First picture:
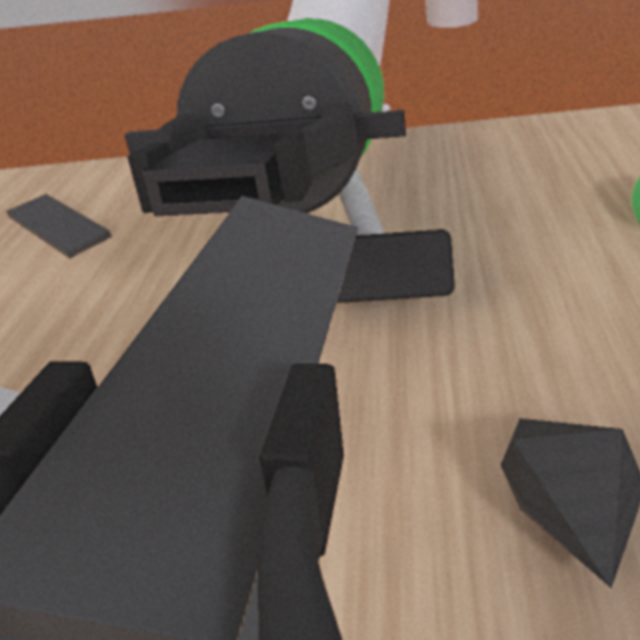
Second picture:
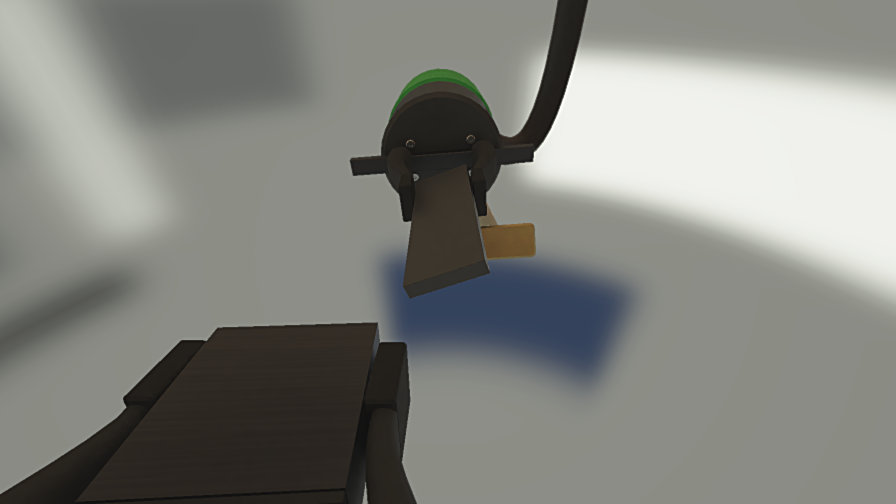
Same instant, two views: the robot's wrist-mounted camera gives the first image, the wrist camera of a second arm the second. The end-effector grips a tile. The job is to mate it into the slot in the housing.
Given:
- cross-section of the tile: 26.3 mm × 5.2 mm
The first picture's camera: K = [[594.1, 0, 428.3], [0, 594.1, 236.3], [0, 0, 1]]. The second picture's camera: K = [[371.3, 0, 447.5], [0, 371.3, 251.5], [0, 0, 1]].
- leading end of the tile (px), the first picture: (298, 221)
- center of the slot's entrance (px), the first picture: (207, 190)
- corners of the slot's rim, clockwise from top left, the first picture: (157, 182), (254, 176), (258, 199), (162, 204)
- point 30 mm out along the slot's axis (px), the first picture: (154, 231)
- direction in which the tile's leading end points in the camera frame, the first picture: [0.03, -0.46, 0.89]
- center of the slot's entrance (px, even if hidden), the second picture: (303, 348)
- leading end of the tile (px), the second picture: (446, 280)
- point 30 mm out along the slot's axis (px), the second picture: (333, 281)
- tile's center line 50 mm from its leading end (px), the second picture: (443, 209)
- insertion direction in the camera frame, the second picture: [0.05, 0.44, -0.90]
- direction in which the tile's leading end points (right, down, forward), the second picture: [0.02, 0.52, -0.85]
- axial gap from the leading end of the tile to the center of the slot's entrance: 29.3 mm
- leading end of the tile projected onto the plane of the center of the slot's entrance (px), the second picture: (451, 344)
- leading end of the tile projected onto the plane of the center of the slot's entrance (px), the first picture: (327, 182)
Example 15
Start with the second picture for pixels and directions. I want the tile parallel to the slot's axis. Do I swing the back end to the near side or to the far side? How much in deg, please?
far side, 6°
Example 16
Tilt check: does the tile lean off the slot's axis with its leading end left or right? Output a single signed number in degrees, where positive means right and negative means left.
0
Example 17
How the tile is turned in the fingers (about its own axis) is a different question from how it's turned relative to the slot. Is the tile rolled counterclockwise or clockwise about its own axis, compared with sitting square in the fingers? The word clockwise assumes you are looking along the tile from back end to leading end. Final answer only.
clockwise
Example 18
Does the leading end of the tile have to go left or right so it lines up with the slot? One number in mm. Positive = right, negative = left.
-32.8
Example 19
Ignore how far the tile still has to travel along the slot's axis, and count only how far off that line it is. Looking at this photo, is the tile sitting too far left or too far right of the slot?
It's sitting too far right.
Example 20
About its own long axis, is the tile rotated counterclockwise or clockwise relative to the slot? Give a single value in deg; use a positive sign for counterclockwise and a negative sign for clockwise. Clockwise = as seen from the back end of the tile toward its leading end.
-21
